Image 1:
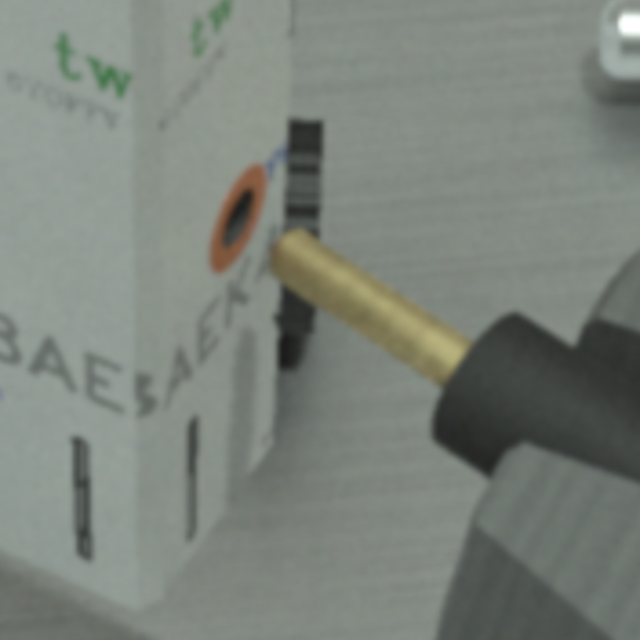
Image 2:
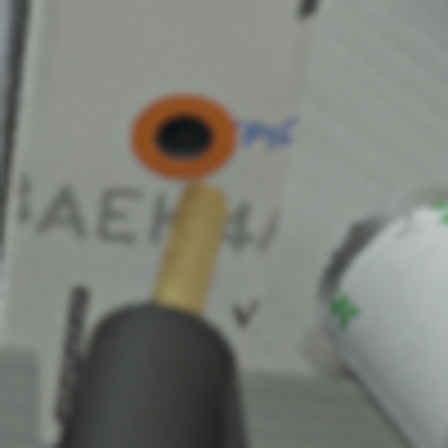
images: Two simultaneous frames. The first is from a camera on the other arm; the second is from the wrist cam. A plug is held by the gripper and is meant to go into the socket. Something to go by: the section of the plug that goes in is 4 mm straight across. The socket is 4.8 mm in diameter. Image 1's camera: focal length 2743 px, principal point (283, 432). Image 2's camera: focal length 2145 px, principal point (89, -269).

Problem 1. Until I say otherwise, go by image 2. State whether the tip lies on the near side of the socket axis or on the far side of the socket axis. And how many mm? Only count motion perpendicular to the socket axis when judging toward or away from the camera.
4 mm to the far side

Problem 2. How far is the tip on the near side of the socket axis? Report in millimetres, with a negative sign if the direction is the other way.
-4

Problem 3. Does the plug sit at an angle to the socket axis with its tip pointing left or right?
right

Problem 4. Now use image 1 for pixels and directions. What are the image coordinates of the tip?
(281, 249)

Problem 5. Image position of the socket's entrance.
(237, 218)

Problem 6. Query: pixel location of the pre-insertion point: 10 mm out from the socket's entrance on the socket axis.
(363, 270)

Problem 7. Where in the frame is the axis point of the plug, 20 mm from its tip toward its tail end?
(501, 393)

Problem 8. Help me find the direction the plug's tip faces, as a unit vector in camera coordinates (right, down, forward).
[-0.76, -0.53, 0.38]

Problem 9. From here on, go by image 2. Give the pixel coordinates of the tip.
(205, 198)

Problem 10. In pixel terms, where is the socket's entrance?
(183, 137)

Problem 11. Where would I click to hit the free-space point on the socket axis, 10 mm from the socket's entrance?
(188, 223)

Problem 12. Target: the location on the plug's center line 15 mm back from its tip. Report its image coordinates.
(170, 333)

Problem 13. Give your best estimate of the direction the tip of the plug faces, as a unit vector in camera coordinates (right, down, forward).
[0.21, -0.44, 0.87]

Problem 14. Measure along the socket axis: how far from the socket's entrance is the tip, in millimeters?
3 mm

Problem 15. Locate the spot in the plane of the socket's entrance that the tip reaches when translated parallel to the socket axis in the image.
(203, 177)

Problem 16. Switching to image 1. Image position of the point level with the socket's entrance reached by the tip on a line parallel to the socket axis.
(250, 236)

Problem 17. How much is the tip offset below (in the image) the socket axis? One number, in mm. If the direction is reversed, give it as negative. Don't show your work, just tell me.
1

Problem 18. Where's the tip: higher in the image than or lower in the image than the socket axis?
lower
